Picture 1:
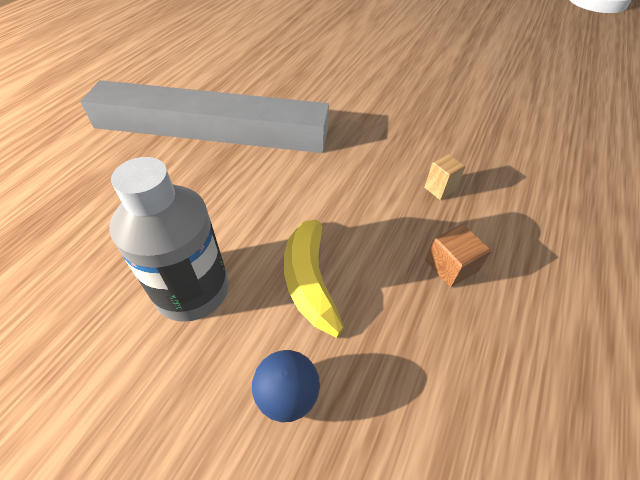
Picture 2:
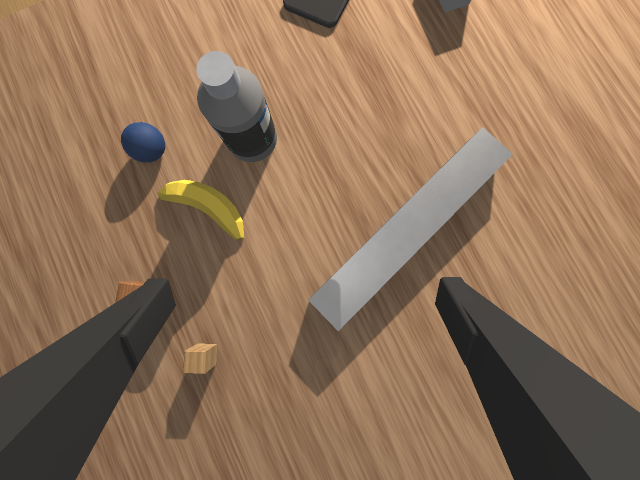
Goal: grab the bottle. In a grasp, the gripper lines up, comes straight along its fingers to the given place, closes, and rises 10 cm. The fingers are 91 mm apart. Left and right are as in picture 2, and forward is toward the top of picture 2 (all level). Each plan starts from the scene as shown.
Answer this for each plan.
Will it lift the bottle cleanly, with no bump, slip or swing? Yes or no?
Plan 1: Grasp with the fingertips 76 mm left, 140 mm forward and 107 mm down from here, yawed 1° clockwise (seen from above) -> No
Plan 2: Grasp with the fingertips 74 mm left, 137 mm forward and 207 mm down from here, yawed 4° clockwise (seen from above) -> No
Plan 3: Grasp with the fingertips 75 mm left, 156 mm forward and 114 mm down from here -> Yes
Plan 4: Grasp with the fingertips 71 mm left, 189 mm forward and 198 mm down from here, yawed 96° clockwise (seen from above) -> No
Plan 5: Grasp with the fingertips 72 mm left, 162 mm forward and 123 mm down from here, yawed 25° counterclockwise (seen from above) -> Yes
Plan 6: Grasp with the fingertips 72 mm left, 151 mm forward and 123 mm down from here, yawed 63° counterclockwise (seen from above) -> Yes
